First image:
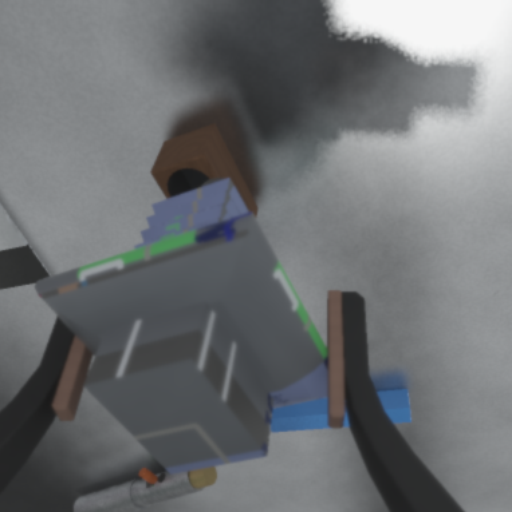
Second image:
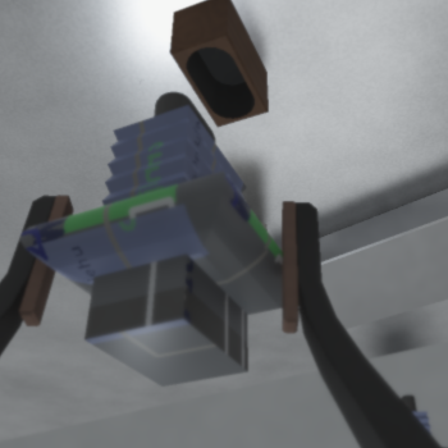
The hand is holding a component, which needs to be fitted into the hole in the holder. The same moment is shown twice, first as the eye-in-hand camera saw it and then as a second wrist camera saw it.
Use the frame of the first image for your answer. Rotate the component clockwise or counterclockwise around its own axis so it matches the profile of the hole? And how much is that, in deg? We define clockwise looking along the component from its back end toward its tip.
clockwise, 1°
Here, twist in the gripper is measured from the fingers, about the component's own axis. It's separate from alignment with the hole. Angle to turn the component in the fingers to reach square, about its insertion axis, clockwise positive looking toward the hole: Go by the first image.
+24°
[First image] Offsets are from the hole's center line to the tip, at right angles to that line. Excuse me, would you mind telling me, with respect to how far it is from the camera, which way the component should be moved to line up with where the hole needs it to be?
Farther from the camera
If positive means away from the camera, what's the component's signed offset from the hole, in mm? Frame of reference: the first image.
-5.8 mm
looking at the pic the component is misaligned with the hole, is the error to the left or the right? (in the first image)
to the right
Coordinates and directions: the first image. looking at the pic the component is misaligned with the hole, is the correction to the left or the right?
to the left
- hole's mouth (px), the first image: (202, 209)
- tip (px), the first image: (231, 213)
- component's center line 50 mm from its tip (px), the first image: (183, 410)
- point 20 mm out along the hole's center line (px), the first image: (184, 268)
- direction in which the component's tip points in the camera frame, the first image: [0.06, -0.70, 0.72]
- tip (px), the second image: (186, 120)
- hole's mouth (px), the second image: (221, 85)
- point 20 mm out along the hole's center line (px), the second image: (220, 157)
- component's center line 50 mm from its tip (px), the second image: (172, 343)
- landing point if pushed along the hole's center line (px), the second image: (188, 98)
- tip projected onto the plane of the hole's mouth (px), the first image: (236, 195)
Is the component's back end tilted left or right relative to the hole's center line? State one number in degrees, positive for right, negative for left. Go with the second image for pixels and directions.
0
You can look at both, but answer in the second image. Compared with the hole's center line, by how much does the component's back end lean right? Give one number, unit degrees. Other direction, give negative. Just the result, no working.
0
